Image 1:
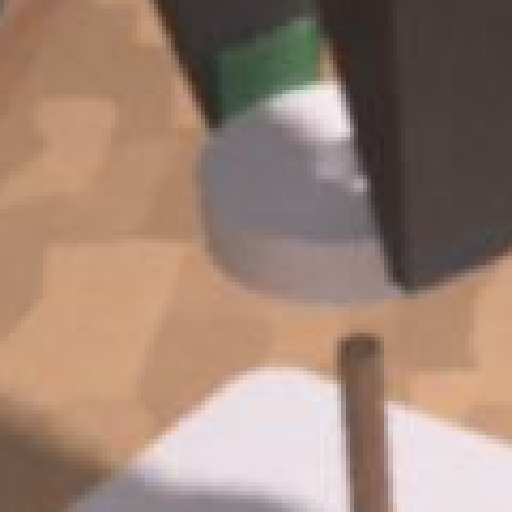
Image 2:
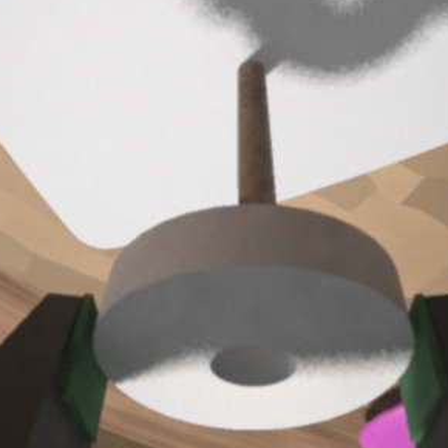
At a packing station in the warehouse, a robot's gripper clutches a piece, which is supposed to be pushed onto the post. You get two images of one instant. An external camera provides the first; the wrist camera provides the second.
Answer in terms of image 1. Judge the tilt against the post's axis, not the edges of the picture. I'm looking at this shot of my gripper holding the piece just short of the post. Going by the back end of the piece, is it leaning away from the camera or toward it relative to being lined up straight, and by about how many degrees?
Toward the camera, 2°
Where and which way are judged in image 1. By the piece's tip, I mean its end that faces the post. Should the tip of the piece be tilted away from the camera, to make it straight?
No
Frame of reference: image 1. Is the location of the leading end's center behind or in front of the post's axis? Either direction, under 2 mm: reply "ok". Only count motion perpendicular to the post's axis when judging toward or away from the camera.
ok
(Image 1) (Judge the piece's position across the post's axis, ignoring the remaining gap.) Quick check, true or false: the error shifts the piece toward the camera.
True
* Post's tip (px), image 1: [359, 345]
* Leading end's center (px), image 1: [354, 220]
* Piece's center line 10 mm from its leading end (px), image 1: [349, 164]
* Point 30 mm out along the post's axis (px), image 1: [347, 178]
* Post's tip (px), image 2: [257, 206]
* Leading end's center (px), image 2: [253, 308]
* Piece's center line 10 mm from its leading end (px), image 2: [253, 361]
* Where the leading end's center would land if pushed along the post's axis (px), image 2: [250, 207]
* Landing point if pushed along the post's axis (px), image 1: [363, 348]
